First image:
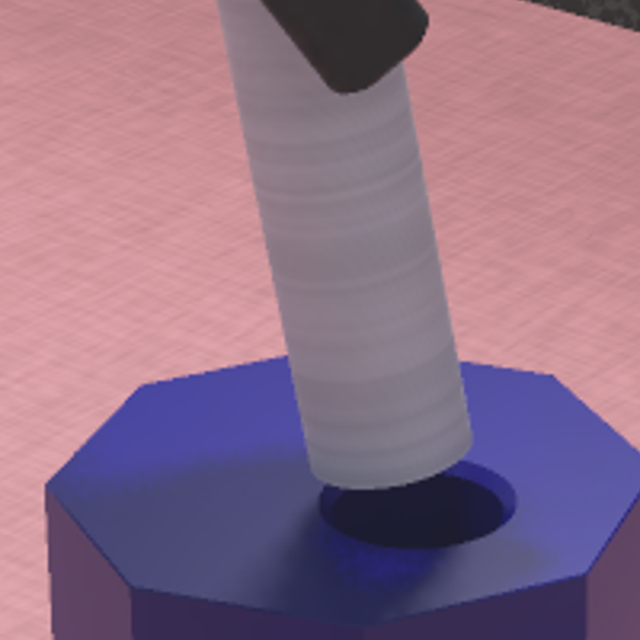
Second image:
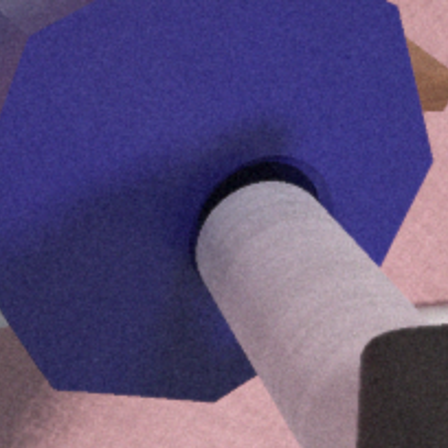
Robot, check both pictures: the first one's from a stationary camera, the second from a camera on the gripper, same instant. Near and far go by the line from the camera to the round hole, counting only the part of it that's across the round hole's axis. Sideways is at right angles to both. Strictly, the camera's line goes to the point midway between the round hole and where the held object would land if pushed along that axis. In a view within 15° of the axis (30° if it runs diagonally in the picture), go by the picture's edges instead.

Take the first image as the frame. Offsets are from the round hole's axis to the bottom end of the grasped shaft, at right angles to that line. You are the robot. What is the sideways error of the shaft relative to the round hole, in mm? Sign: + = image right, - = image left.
-4.0 mm
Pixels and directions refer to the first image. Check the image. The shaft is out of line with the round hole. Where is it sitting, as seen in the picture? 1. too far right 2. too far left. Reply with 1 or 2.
2
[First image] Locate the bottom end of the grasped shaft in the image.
[391, 451]
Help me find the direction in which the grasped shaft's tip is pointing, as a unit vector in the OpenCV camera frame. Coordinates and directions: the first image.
[0.15, 0.90, 0.40]
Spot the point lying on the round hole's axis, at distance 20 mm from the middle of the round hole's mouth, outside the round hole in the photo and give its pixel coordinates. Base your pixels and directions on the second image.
[312, 274]
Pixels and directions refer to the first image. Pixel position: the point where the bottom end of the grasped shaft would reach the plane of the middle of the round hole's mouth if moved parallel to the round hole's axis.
[391, 498]
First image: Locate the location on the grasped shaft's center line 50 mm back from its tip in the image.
[333, 152]
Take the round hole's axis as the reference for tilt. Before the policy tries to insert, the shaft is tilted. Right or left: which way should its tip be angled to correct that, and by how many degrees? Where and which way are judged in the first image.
Left, 9 degrees
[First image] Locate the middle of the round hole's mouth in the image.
[417, 501]
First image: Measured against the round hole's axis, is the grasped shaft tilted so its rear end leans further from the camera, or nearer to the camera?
further
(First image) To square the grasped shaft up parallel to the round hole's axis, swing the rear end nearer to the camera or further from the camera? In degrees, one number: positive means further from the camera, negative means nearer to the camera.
-2
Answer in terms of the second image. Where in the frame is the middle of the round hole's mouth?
[263, 230]
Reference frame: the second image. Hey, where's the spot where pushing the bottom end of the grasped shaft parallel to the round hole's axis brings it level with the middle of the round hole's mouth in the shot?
[244, 228]
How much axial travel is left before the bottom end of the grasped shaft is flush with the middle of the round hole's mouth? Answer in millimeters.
8.2 mm
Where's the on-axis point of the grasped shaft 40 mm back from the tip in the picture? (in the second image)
[340, 349]
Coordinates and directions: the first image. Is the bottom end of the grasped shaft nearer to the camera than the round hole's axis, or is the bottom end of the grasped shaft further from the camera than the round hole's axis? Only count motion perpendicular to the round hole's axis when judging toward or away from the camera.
further
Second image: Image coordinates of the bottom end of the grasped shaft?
[263, 245]
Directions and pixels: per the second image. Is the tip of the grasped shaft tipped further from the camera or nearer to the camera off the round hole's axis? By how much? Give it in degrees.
further, 8 deg
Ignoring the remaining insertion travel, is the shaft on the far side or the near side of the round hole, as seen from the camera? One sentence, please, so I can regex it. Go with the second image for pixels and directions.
It is on the near side.
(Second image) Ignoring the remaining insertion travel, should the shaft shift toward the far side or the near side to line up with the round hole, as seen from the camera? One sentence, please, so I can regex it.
It should shift toward the far side.
